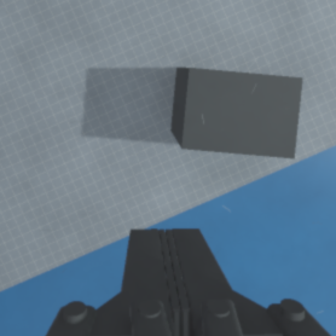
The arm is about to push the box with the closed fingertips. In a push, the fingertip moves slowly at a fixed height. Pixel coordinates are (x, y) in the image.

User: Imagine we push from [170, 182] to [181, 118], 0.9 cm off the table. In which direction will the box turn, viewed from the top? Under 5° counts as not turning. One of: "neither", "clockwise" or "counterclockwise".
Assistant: clockwise

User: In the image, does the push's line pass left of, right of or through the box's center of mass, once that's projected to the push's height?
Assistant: Left of it

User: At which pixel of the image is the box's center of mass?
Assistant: [228, 107]

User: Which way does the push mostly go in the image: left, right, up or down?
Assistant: up
